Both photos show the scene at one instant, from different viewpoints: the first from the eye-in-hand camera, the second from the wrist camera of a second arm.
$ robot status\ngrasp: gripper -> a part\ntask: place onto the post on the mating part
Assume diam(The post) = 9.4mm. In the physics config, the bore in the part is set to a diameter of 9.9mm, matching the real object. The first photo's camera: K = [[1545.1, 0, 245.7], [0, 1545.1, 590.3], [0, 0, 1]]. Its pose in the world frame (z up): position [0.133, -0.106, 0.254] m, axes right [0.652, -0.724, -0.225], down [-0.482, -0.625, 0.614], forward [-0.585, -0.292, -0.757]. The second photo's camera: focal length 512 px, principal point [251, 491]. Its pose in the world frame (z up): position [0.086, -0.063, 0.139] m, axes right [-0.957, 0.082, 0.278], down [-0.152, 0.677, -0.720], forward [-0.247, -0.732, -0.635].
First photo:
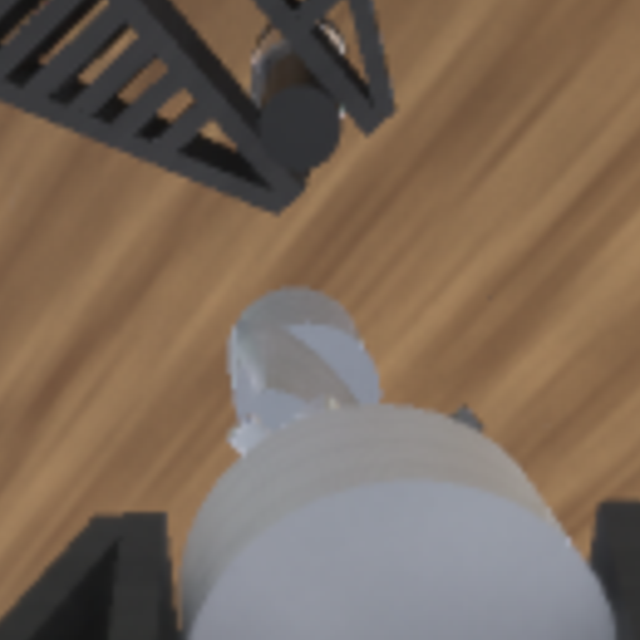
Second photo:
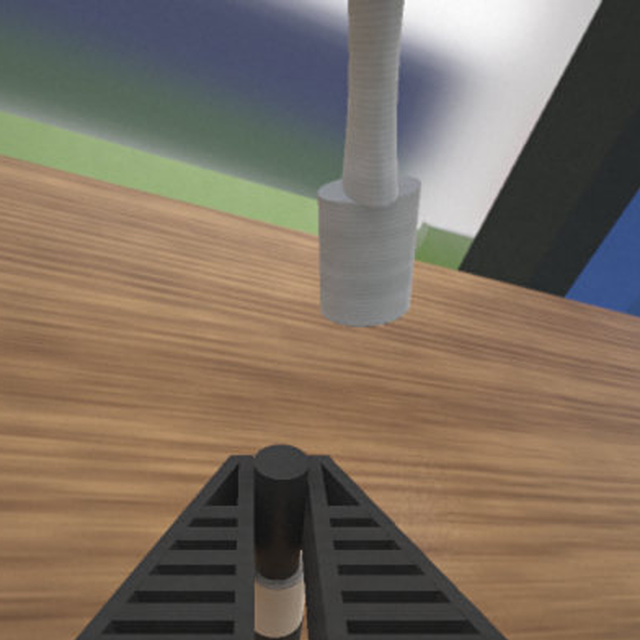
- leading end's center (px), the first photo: [293, 353]
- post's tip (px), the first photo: [299, 129]
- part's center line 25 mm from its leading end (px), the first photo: [314, 418]
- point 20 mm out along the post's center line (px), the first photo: [299, 166]
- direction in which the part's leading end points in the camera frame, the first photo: [-0.05, -0.38, 0.92]
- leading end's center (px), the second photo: [364, 307]
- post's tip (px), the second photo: [281, 461]
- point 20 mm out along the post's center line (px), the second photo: [287, 351]
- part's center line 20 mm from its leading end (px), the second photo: [369, 164]
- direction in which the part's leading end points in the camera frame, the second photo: [0.11, 0.72, 0.68]
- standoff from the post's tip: 20.2 mm
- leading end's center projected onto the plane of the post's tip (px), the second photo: [348, 412]
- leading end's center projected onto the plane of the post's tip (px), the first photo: [294, 298]

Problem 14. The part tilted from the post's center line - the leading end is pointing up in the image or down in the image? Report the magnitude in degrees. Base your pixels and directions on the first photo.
5° down

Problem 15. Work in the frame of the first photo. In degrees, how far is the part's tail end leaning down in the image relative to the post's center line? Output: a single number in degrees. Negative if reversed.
-5

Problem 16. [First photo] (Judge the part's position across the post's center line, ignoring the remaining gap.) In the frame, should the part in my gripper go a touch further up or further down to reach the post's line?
up

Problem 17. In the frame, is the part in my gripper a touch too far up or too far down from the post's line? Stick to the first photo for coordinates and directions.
down

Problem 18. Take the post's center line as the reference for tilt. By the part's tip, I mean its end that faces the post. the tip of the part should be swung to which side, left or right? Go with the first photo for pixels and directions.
right

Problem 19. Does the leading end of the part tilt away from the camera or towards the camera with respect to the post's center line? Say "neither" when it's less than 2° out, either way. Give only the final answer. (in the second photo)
neither

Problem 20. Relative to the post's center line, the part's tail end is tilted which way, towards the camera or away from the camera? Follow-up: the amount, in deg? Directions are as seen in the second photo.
1° towards
